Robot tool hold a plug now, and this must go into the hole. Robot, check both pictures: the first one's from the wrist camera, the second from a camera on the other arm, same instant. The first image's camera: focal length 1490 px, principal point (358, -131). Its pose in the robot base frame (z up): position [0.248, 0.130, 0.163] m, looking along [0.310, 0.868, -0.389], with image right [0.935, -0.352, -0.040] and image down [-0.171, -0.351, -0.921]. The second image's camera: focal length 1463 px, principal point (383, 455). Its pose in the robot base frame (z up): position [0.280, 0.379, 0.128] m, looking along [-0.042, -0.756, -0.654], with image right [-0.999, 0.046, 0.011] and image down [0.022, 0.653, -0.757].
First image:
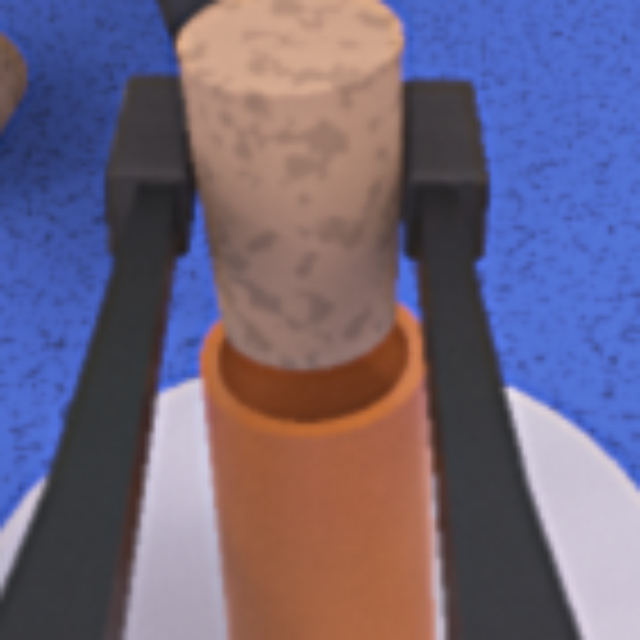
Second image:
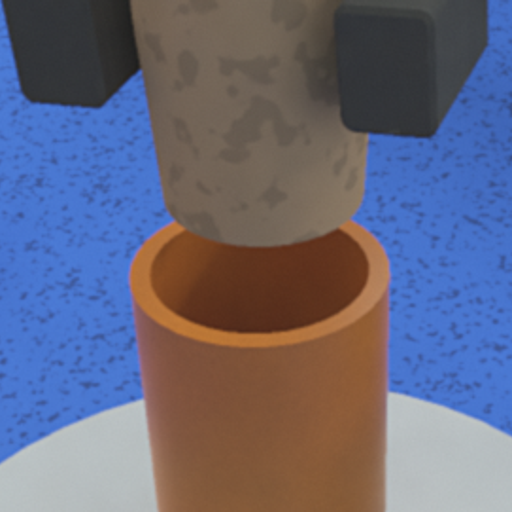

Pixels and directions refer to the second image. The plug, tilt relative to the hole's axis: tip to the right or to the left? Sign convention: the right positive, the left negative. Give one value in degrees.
0
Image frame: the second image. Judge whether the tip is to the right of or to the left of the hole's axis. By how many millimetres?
Right, 0.7 mm
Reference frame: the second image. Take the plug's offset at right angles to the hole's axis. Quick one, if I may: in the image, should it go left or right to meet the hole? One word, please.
left
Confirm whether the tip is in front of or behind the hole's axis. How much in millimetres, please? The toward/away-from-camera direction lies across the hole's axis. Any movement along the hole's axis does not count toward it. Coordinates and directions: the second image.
Behind, 1.6 mm
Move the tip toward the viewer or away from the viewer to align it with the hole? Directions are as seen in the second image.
Toward
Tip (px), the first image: (309, 308)
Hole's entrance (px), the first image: (313, 352)
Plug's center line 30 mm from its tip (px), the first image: (292, 70)
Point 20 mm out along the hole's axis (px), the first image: (303, 205)
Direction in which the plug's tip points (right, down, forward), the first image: [0.04, 0.92, 0.39]
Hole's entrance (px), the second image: (260, 269)
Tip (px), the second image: (263, 191)
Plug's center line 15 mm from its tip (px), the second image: (256, 44)
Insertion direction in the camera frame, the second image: [-0.01, 0.76, 0.65]
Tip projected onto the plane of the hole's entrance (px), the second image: (267, 259)
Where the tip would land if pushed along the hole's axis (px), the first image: (312, 363)
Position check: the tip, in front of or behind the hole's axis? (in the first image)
In front
